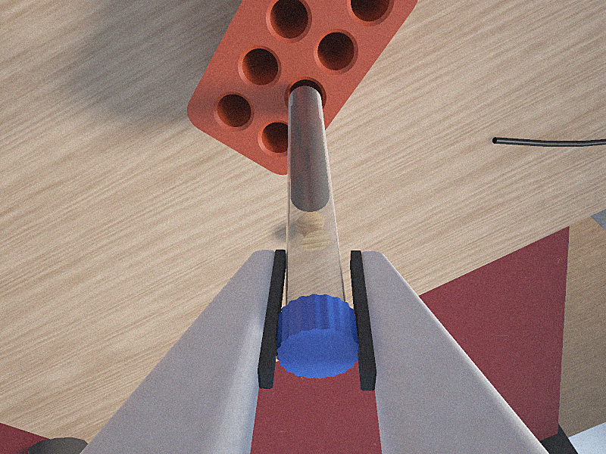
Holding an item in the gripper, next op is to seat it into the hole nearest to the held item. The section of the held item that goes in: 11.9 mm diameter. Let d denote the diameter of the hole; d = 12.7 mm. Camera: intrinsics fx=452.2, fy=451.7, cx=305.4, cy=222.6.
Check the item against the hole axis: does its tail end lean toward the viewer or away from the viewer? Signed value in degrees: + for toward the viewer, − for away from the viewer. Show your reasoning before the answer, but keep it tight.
If it were straight, the item would be seen about 18° from end-on
It's seen about 24° from end-on
Its tail end leans 24 - 18 = 6° away from the viewer, so its tip points toward the viewer
Final answer: -6
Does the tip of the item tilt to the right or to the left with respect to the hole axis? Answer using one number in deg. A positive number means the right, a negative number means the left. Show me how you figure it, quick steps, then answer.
Tip at (304, 100)
50 mm back along its center line: (308, 177)
If it were straight, that would be at (301, 161)
The difference has a component of 8.8 px to the right
At about 3.7 px/mm, that's 8.8 / 3.7 = 2.4 mm
Its tail end leans asin(2.4 / 50) = 3° that way, so its tip points to the left
Final answer: -3
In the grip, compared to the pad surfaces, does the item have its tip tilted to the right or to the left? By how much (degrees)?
3 degrees left
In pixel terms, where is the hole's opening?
(305, 98)
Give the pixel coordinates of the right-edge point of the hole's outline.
(322, 99)
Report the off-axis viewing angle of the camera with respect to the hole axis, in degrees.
18
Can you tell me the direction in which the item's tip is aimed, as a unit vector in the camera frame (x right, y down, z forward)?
[-0.02, -0.63, 0.78]
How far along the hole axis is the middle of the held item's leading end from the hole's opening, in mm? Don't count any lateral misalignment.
2.3 mm
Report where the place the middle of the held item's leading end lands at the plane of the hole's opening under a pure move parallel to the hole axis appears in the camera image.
(304, 98)
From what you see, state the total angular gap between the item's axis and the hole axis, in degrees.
6
